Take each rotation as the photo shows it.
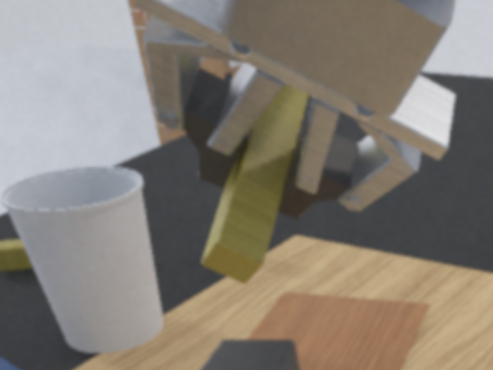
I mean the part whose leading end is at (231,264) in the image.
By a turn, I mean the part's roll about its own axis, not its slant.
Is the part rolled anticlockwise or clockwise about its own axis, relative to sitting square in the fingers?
Clockwise
